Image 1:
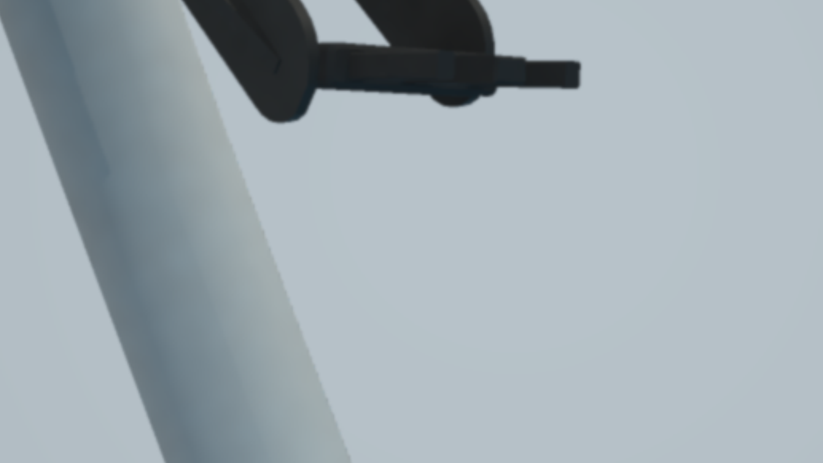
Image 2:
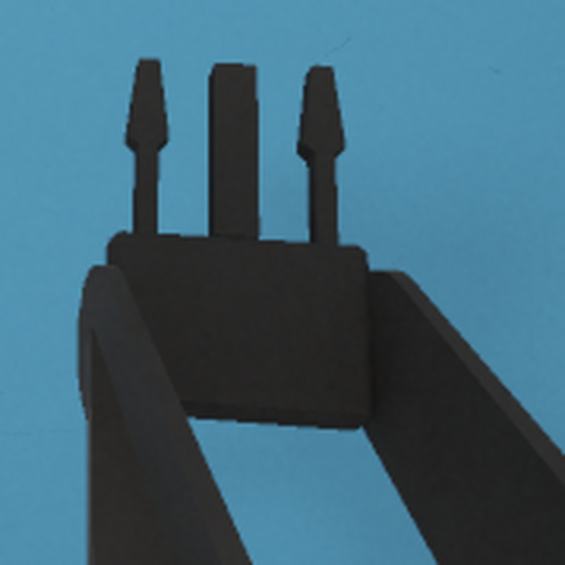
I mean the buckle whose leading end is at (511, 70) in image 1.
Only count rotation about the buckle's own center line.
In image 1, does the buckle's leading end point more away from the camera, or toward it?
Toward

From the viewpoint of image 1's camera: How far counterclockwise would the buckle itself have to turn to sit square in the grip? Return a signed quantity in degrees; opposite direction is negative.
6
